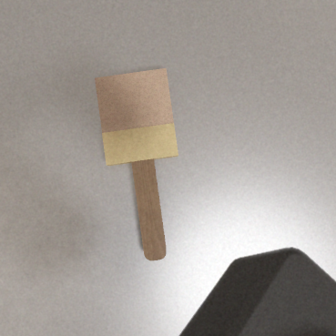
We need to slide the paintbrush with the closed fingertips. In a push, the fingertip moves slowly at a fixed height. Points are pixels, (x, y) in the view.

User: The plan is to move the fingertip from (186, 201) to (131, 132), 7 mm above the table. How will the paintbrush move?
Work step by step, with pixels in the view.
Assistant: In the view, it goes mostly up.
The center of mass is at (141, 147).
The push's line passes through the center of mass.
Pushing up, through the center of mass, slides it with almost no turn.
Answer: It slides along with almost no turn.
